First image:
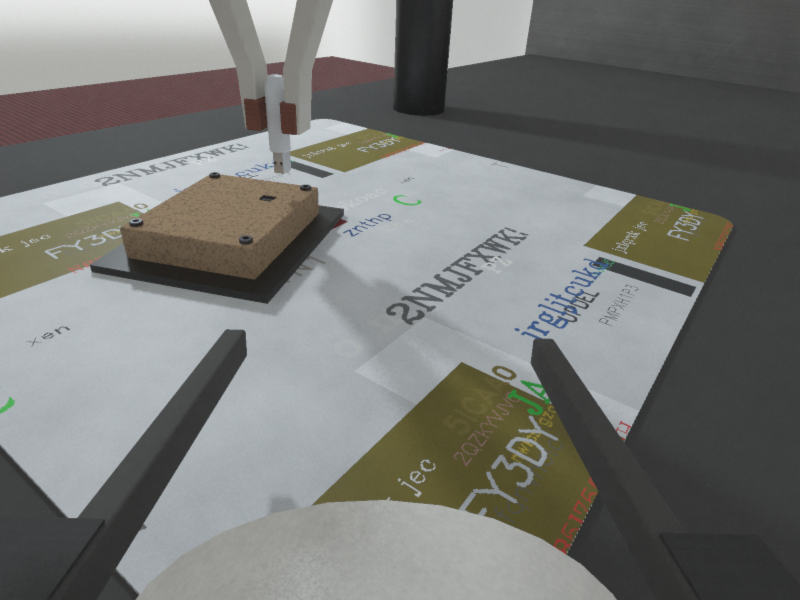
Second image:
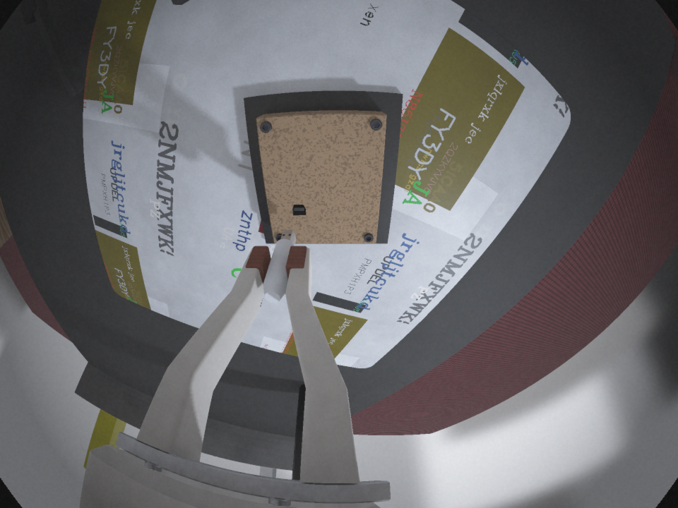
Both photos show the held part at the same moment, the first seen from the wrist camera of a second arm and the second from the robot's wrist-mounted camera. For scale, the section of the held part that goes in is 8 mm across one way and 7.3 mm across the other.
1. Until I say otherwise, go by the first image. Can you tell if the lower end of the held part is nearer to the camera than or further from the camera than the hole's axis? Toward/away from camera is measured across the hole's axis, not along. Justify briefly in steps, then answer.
The first image: tip at x=281, y=171, hole at x=267, y=198
The second image: tip at x=289, y=234, hole at x=299, y=210
Let g be the gap along the axis, d the offset away from the first image's camera, and s the offset to the right in the first image
s ≈ 9.0 mm
In the first image it looks 14.2 mm out along the axis: 0.93 g + 0.37 d - 0.01 s = 14.2
In the second image it looks -2.0 mm across the axis (right is positive): 0.71 d - 0.71 s = -2.0
Solving: g = 12.9 mm, d = 6.2 mm
=> Further
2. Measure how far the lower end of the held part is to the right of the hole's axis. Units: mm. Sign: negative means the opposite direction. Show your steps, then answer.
Tip at x=281, y=171, hole at x=267, y=198
Gap along the axis ≈ 12.9 mm
Pushed straight in, it lands at x=283, y=193
Its miss has a component of 16.4 px to the right
Scale that way ≈ 1.82 px/mm
Offset = 16.4 / 1.82 = 9.0 mm
=> +9.0
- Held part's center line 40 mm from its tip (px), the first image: x=276, y=96
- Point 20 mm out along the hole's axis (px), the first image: x=264, y=163
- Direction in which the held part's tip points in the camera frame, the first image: [-0.04, 0.85, 0.53]
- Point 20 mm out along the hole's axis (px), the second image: x=294, y=227
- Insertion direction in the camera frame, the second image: [0.00, -0.62, 0.78]
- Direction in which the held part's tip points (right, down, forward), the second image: [0.00, -0.62, 0.78]
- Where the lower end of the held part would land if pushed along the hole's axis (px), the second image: x=292, y=223
